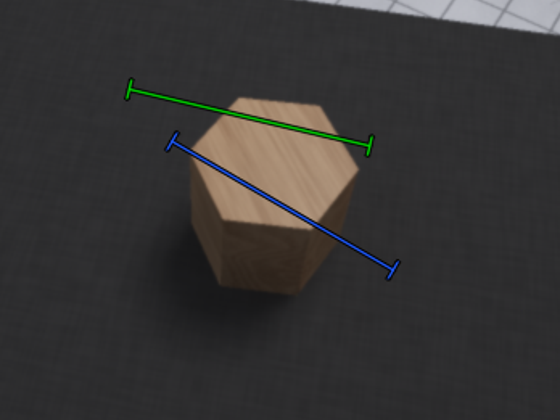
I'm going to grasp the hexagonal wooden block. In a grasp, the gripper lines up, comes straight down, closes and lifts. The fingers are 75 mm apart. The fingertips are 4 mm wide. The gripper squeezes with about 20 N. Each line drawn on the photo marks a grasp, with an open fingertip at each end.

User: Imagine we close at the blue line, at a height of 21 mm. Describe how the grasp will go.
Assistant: It's held firmly, and lifts cleanly.
